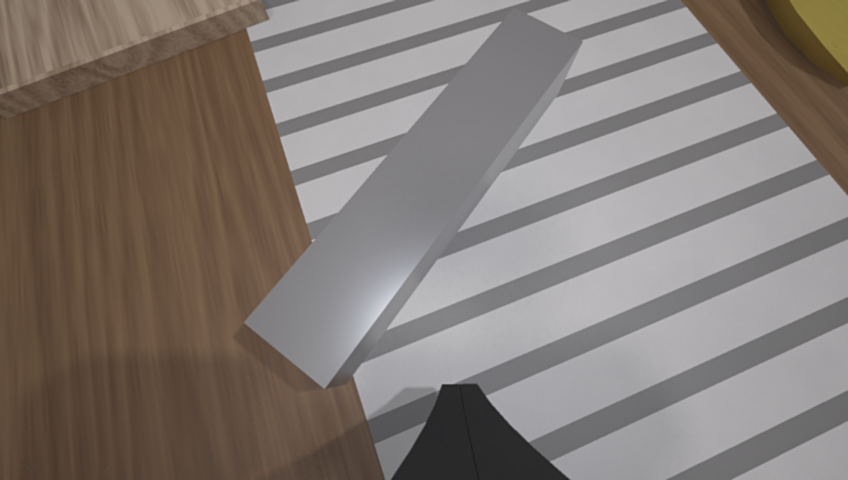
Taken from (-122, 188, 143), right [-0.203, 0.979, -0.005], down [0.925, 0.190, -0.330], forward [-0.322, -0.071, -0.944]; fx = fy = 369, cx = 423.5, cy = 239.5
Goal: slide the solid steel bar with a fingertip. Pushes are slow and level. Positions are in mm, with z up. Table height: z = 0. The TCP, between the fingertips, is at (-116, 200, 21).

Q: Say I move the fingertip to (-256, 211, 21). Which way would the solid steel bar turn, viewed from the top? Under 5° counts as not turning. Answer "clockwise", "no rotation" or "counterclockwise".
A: counterclockwise
